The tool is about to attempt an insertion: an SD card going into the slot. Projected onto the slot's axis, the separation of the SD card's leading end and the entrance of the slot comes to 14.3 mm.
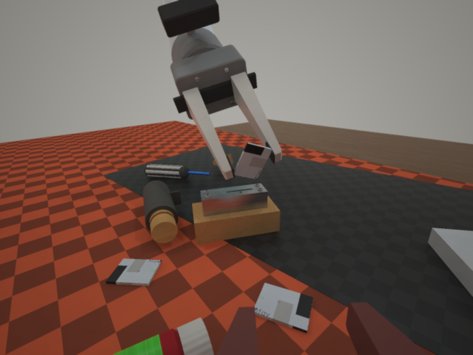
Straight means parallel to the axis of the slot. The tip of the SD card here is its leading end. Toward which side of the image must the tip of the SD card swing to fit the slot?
Right
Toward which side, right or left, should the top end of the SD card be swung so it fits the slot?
left
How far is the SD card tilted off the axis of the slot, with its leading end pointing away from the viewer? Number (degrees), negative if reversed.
+11
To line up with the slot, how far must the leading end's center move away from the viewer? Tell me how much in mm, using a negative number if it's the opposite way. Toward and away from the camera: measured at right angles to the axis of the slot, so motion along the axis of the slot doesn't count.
+2
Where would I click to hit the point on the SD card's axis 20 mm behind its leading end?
[254, 158]
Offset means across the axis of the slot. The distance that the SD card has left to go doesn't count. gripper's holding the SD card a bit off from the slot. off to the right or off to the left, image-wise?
to the right
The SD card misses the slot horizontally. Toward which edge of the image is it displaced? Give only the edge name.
right
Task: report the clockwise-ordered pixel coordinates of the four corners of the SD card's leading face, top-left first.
[232, 173], [256, 178], [256, 179], [233, 175]
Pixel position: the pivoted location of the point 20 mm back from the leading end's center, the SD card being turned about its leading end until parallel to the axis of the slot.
[244, 154]
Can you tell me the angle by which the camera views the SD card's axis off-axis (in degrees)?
62
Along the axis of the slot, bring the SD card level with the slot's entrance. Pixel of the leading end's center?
[245, 191]
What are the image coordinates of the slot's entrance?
[239, 190]
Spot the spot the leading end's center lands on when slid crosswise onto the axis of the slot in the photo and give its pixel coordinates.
[239, 175]
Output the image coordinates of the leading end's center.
[245, 176]
